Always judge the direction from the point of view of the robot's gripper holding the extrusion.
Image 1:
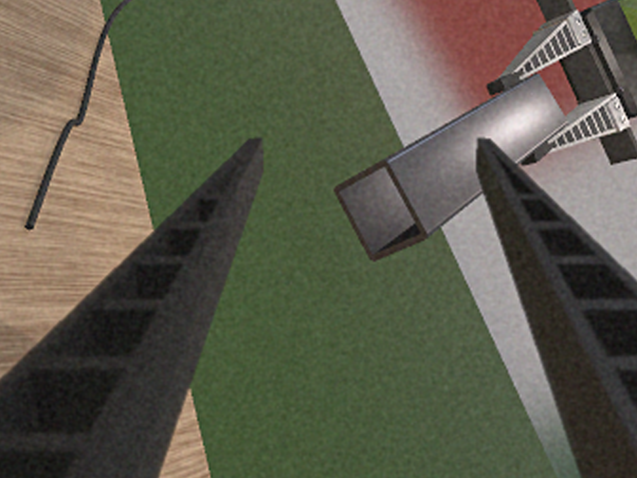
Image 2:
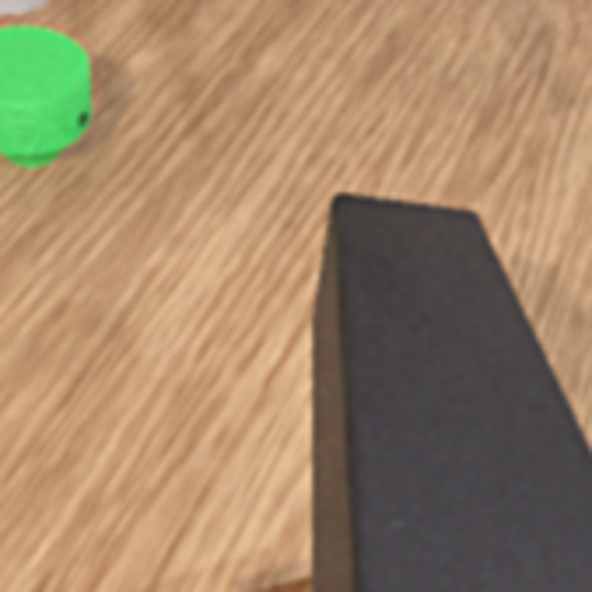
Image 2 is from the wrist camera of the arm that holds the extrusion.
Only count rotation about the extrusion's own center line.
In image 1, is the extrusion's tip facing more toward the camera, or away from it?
Toward

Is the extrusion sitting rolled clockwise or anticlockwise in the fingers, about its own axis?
Clockwise

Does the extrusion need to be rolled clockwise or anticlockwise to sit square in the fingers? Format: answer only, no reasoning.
Anticlockwise
